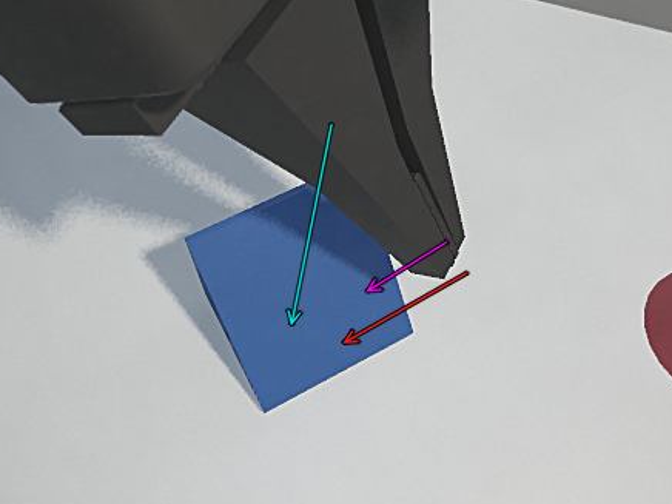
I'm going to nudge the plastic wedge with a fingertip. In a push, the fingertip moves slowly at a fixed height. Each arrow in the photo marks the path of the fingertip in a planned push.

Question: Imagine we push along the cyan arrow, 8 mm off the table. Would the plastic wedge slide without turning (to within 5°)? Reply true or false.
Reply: false
